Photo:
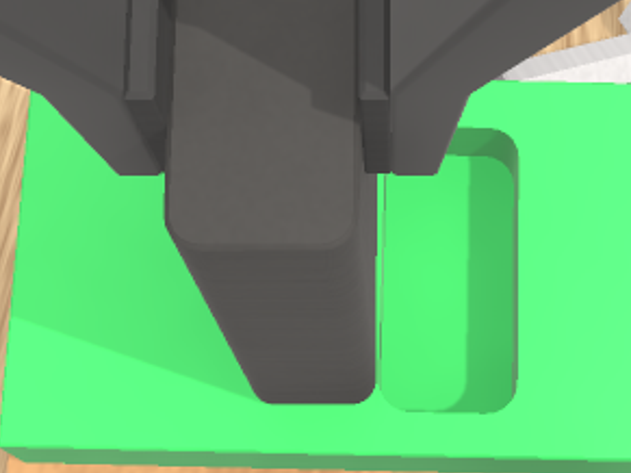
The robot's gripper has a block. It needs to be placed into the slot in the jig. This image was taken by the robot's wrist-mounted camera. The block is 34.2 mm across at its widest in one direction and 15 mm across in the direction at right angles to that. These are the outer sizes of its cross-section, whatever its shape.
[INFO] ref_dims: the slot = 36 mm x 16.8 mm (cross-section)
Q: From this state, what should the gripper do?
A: Shift the block 16.5 mm to the right. Then push it straight in.

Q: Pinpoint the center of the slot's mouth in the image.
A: [450, 266]

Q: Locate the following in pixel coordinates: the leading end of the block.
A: [315, 265]

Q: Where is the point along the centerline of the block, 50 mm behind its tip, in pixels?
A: [289, 146]

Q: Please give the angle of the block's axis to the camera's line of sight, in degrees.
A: 13.3°

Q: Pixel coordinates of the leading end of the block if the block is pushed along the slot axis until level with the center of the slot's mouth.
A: [315, 267]

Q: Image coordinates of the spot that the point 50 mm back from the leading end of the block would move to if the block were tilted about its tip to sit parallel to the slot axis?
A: [287, 143]

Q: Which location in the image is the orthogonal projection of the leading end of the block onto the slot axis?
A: [450, 264]
